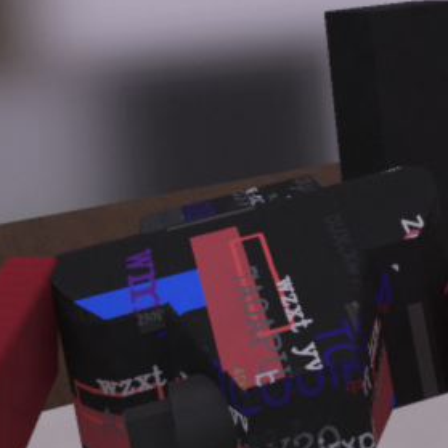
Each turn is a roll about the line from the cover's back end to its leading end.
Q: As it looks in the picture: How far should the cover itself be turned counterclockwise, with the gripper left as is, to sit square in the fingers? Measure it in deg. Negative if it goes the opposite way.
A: -11.0
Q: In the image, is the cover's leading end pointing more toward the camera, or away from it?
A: Away
